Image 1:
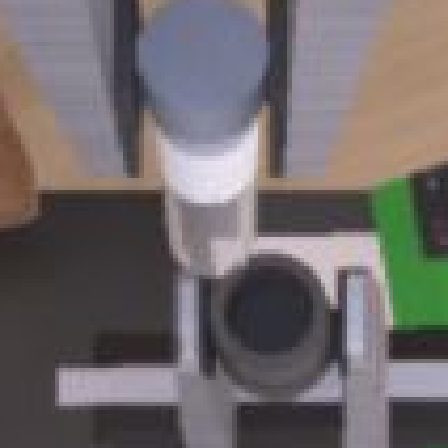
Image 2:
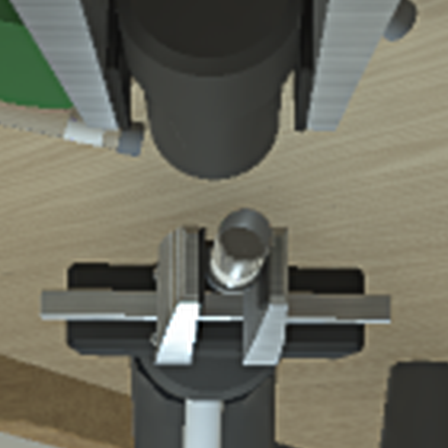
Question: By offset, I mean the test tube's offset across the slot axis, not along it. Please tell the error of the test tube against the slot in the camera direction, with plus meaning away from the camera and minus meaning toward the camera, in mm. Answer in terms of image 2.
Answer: +1.0 mm
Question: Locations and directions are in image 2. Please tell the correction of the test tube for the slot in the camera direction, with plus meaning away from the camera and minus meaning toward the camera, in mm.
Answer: -1.0 mm
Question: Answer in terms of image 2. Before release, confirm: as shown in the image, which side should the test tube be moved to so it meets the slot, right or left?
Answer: Left
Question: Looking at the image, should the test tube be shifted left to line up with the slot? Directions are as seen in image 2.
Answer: Yes
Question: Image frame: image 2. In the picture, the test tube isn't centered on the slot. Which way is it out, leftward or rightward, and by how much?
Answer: Rightward, 5.0 mm
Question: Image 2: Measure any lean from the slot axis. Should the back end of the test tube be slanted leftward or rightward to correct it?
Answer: It should be slanted rightward.
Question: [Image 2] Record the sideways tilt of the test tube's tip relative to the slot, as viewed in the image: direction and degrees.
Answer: Right, 3°
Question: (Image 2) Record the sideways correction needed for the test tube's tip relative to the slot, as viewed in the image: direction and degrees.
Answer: Left, 3°
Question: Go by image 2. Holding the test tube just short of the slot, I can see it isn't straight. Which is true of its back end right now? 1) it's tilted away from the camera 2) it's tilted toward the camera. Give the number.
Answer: 1
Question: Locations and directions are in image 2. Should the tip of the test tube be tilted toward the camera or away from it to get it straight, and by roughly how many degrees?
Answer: Away from the camera, 10°
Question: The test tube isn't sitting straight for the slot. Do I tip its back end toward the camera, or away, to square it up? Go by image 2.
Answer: Toward
